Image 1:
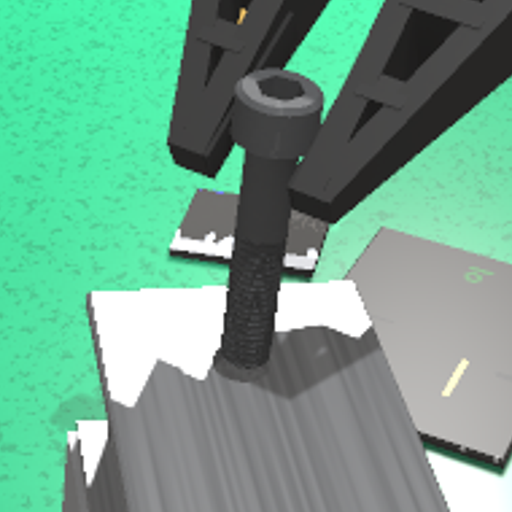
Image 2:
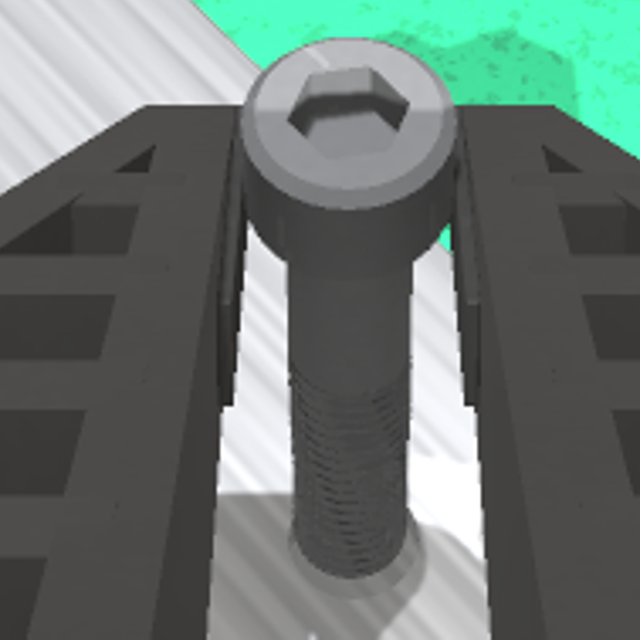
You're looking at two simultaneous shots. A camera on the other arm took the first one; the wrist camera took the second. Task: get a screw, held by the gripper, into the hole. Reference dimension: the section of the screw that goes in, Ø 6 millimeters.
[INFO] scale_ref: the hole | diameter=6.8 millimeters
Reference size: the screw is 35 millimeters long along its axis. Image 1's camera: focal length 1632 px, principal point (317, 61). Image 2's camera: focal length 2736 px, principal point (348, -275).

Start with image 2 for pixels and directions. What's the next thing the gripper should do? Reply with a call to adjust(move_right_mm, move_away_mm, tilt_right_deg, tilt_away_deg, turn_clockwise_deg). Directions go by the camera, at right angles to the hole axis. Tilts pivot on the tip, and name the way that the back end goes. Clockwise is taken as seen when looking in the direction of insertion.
adjust(0.2, 0.2, 0, 0, 0)
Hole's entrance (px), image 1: (241, 362)
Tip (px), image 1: (244, 353)
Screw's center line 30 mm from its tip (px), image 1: (275, 128)
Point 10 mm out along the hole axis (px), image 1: (250, 291)
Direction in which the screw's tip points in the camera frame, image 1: [-0.13, 0.87, 0.47]
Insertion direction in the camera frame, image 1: [-0.13, 0.87, 0.47]
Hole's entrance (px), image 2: (353, 538)
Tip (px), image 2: (350, 529)
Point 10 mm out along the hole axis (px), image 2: (353, 435)
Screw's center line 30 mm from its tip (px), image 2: (349, 180)
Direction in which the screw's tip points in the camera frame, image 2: [0.00, 0.72, 0.70]
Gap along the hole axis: 1.3 mm
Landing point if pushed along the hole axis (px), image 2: (350, 542)
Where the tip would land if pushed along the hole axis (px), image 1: (243, 362)
